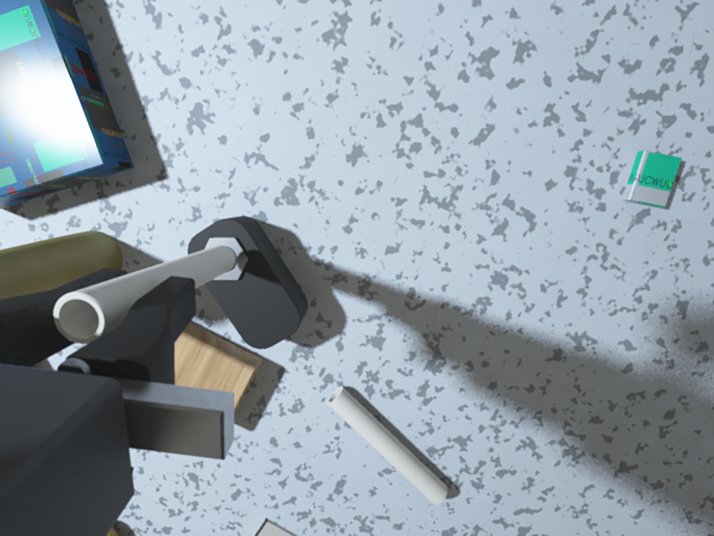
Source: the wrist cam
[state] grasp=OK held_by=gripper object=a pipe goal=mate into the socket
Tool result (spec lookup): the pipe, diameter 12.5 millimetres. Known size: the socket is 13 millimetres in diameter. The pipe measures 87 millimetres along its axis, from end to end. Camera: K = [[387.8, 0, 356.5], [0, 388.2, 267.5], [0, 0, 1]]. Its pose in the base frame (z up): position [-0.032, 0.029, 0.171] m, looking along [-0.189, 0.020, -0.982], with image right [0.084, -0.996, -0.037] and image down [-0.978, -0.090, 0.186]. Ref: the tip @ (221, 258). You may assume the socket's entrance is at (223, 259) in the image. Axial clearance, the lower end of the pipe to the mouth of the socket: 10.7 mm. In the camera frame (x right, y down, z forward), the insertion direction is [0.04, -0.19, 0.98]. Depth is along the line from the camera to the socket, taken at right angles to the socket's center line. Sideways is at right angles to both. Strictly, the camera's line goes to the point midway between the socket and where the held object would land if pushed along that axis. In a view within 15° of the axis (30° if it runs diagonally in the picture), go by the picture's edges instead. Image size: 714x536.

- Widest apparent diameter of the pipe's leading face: 28 px
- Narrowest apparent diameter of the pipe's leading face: 26 px
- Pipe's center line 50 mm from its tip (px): (163, 283)
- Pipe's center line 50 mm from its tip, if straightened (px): (163, 283)
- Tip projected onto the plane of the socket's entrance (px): (230, 255)

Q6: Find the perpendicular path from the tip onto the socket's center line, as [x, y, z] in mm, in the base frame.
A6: [-2.2, 3.0, 0.0]

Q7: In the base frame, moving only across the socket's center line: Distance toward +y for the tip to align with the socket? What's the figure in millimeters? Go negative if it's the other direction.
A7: 3

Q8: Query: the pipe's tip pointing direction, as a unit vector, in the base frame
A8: [0.00, 0.00, -1.00]

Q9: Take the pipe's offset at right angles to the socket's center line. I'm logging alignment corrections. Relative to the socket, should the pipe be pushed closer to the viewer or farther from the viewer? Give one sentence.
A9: It should be pushed farther from the viewer.

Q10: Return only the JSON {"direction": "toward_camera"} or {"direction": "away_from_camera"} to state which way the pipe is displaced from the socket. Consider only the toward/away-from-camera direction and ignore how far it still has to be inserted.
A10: {"direction": "toward_camera"}

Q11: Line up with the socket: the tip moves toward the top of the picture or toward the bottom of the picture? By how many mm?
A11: Down, 1 mm

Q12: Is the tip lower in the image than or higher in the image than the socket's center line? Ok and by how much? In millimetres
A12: Higher, 1 mm
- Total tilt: 0°
